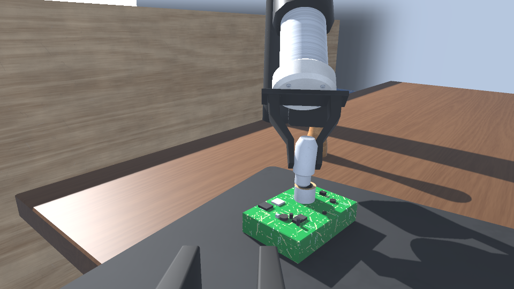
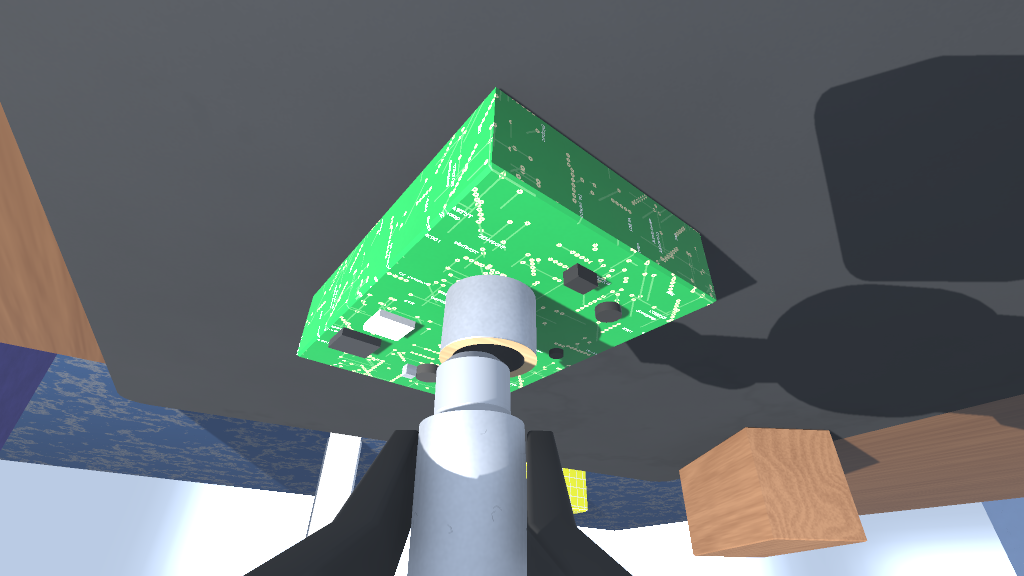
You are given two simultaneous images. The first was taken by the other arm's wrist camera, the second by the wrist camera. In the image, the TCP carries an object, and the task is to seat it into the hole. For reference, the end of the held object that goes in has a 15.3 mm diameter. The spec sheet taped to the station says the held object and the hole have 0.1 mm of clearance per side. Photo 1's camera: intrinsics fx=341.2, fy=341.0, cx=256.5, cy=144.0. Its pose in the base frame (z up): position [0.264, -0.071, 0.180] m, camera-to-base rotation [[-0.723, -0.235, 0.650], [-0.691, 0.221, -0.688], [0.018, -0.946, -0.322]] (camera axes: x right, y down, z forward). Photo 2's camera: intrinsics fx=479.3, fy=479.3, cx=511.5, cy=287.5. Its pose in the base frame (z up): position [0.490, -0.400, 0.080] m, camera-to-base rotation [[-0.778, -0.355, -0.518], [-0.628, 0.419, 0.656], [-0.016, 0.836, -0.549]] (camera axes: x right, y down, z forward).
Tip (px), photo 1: [302, 184]
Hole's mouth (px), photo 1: [305, 185]
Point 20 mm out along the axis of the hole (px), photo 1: [306, 166]
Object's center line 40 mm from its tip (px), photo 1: [306, 145]
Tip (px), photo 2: [473, 362]
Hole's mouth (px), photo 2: [488, 360]
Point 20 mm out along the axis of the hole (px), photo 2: [483, 456]
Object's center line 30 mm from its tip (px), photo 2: [470, 516]
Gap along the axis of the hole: 0 mm
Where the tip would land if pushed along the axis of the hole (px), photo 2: [473, 360]
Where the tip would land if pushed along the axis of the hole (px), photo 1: [302, 185]
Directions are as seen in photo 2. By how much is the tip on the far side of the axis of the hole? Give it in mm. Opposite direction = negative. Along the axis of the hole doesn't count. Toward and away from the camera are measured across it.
+1
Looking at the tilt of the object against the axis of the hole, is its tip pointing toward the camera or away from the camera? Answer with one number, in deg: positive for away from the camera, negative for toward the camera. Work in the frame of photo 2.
0
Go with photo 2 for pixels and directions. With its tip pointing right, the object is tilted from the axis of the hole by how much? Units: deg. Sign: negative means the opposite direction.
-2
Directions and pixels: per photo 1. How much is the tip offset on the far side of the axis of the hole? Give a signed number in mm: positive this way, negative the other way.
-1
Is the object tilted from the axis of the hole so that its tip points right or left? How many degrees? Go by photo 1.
Left, 2 deg
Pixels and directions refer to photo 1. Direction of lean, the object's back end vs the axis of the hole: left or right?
Right
